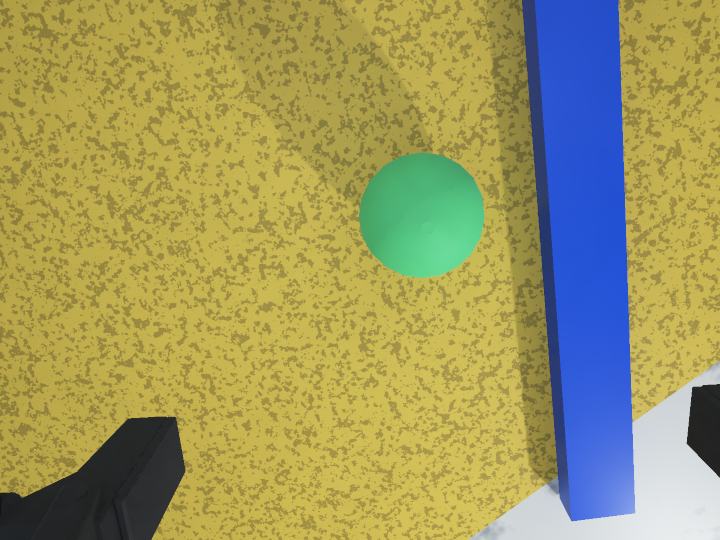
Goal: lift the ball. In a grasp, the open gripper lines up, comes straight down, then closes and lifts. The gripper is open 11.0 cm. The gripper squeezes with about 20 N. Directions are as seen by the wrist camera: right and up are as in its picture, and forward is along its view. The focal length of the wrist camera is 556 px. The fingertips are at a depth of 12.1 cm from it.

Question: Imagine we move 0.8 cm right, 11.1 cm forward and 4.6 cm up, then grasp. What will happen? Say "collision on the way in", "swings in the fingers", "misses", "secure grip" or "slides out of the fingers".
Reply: secure grip

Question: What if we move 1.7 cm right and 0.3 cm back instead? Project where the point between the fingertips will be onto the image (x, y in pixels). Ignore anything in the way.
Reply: [511, 434]
